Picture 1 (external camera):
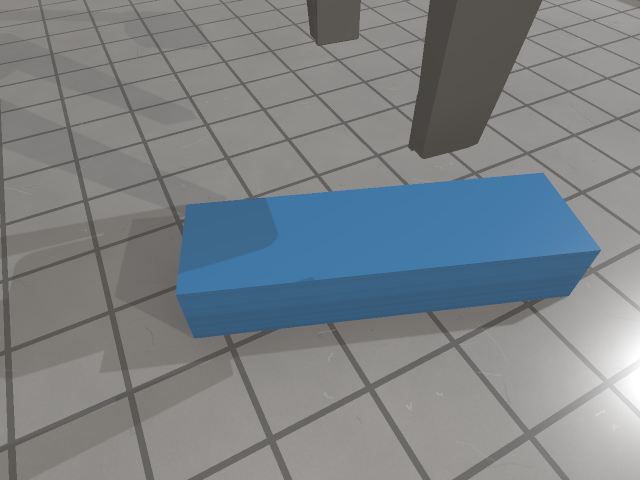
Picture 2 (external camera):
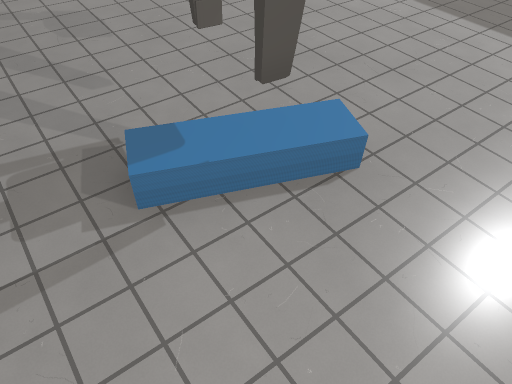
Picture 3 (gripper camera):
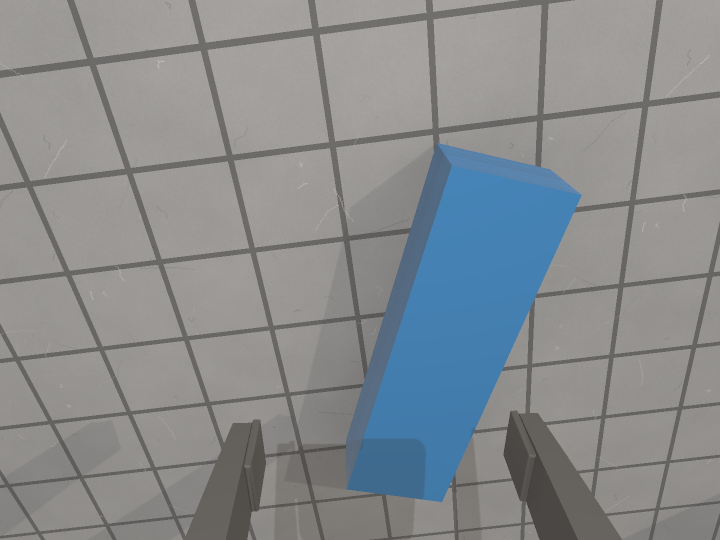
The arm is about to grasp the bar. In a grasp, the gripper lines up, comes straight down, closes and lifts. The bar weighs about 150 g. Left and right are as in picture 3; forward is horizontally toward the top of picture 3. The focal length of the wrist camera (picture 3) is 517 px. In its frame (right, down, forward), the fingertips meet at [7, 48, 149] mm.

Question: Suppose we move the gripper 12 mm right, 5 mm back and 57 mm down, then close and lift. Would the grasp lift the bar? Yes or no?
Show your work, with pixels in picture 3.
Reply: Open fingertips: [313, 338] and [492, 332]
Their height above the table: 11 mm
Way in: a finger hits the bar at [510, 338].
Answer: No
